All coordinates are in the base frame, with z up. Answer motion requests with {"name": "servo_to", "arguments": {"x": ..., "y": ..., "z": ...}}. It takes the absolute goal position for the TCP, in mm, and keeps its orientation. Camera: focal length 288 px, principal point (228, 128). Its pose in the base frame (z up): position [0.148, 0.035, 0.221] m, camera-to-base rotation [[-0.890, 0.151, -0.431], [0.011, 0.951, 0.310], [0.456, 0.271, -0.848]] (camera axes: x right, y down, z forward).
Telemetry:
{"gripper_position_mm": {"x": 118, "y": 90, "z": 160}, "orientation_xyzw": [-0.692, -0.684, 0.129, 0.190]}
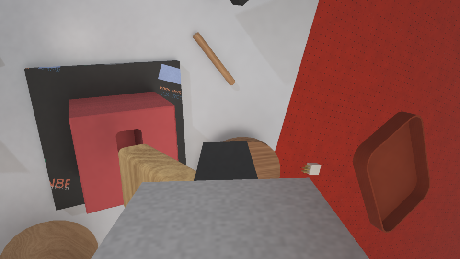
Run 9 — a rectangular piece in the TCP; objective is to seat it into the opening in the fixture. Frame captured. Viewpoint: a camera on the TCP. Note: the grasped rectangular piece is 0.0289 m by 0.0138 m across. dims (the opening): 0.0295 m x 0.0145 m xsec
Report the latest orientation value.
[-0.692, -0.684, 0.129, 0.190]
